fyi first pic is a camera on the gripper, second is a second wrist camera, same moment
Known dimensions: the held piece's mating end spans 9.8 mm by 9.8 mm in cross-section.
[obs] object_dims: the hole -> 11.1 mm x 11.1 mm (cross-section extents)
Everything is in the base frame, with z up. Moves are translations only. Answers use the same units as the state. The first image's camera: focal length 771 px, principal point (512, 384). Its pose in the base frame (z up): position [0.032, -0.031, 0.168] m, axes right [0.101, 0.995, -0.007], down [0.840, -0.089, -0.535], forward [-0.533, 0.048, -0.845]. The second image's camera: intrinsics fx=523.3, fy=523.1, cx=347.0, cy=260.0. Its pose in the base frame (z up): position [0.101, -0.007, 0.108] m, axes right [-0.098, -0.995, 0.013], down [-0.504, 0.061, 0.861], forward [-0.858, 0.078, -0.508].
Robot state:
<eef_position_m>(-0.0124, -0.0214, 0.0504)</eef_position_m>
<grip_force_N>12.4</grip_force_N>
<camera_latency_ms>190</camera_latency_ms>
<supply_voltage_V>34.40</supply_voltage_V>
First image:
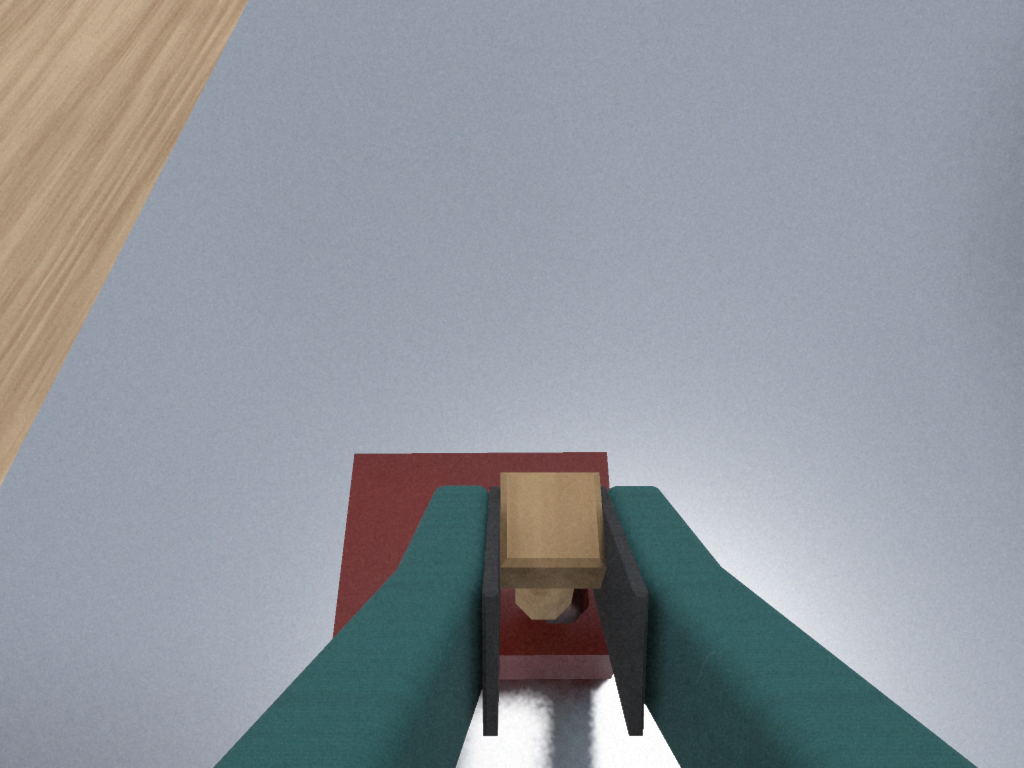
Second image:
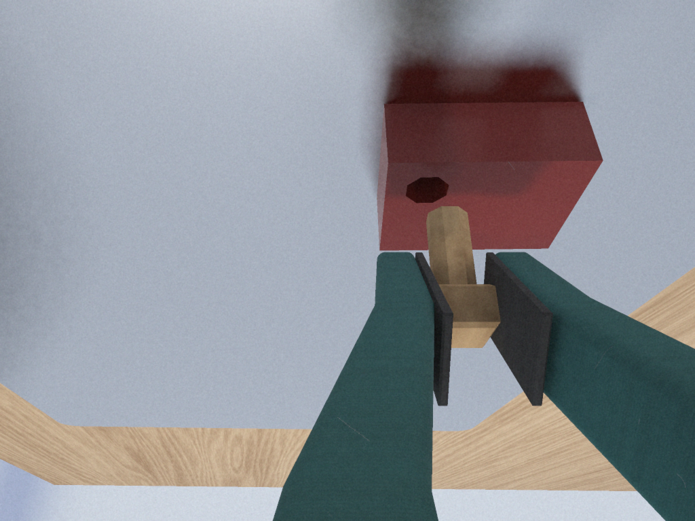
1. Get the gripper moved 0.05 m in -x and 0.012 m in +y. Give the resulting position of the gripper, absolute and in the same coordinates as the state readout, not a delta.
(-0.0624, -0.0094, 0.0504)

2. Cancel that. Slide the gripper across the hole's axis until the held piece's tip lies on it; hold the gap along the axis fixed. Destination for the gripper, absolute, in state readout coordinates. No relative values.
(-0.0150, -0.0176, 0.0504)
